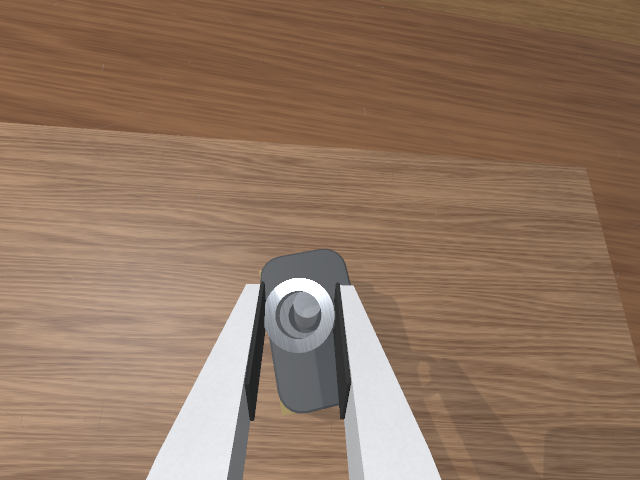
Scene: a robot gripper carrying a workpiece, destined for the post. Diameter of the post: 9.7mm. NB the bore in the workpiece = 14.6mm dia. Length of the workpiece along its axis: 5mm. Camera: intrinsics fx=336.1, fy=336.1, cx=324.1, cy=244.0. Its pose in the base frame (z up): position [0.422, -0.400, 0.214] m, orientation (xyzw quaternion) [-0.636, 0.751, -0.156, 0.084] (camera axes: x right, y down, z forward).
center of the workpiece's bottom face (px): (301, 314)
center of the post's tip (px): (307, 303)
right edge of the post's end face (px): (321, 303)
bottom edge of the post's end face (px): (307, 317)
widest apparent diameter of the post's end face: 28 px
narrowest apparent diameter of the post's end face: 28 px
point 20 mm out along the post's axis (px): (309, 291)
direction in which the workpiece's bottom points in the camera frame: [0.17, 0.21, 0.96]
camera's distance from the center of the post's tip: 11.8 cm
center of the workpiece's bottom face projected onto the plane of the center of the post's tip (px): (301, 317)
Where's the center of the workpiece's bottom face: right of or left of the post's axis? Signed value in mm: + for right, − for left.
-2
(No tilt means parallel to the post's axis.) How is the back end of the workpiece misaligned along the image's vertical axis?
Tilted down
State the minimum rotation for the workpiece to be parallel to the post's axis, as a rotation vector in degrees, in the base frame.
[15, 5, 0]
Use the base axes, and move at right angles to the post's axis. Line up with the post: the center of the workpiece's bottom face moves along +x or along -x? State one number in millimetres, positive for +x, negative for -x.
4
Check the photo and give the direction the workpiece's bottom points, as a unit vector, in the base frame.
[0.09, -0.26, -0.96]
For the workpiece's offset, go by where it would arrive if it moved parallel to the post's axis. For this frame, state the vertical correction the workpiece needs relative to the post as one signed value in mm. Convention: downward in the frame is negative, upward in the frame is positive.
+5 mm
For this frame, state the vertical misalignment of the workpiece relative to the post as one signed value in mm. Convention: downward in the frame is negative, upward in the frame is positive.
-5 mm
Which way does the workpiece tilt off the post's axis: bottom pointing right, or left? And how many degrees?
right, 14 degrees
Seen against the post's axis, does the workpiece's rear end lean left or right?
left
